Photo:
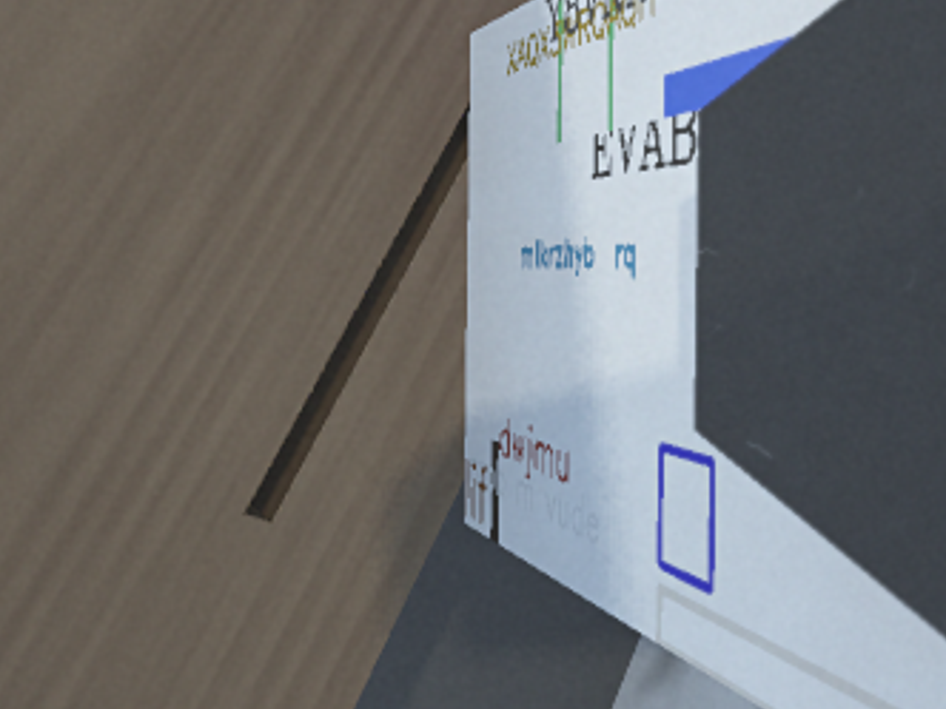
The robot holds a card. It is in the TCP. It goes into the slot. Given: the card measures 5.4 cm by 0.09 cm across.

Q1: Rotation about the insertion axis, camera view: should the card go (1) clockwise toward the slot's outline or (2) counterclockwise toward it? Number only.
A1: 1
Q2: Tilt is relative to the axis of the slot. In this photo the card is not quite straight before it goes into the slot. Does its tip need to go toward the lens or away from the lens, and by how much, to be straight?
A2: Toward the lens, 3°
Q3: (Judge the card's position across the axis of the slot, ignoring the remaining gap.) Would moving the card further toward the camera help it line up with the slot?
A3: Yes
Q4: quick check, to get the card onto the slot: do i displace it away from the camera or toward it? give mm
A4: toward the camera, 6.4 mm
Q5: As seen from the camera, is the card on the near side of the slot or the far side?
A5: far
